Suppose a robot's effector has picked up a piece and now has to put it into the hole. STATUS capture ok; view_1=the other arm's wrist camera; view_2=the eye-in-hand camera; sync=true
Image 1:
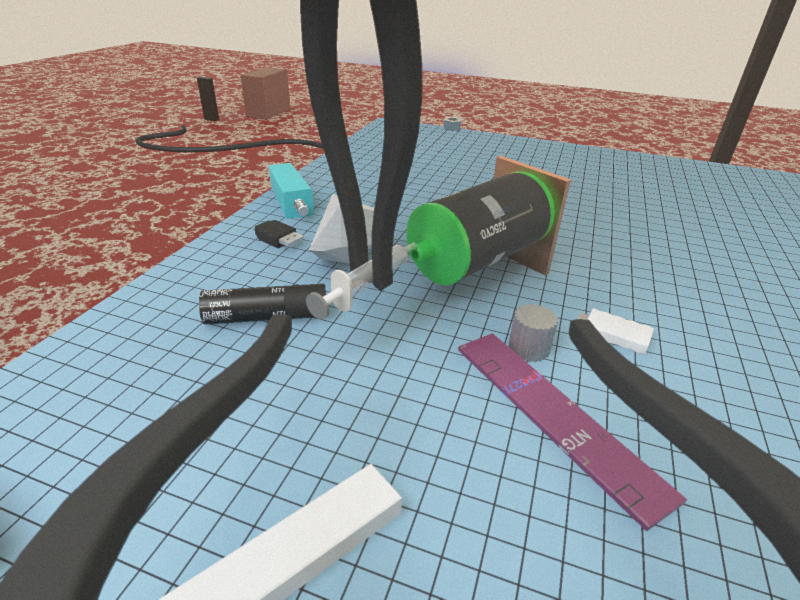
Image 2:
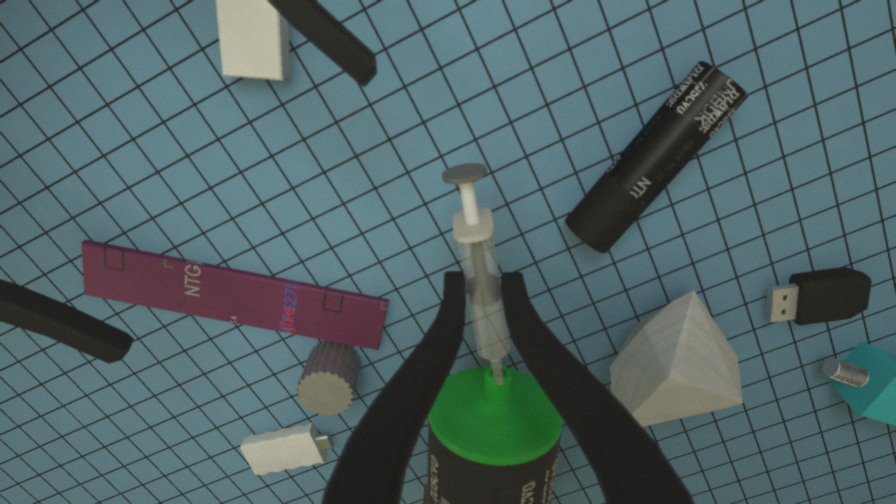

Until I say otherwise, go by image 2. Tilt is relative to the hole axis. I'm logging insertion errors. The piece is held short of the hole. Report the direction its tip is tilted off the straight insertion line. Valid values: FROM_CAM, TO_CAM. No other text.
FROM_CAM

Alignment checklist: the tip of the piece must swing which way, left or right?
left

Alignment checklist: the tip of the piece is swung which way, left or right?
right

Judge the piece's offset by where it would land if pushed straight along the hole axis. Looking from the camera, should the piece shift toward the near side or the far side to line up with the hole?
Far side

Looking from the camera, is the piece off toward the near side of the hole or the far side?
Near side
